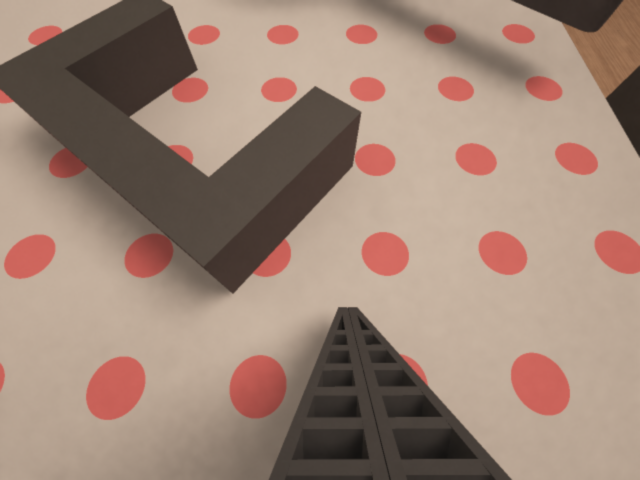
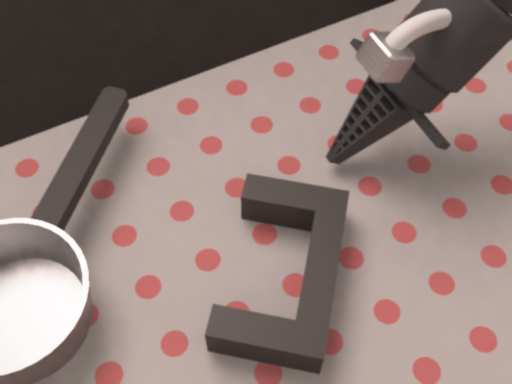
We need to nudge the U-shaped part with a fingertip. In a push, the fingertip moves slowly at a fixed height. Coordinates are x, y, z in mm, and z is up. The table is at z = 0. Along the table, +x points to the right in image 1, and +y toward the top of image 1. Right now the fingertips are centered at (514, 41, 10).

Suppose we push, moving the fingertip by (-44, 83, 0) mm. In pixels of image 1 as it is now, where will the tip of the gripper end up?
(248, 144)

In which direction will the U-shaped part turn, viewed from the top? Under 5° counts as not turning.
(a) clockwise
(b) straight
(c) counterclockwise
c

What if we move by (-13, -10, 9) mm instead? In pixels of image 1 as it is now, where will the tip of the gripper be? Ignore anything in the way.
(310, 354)
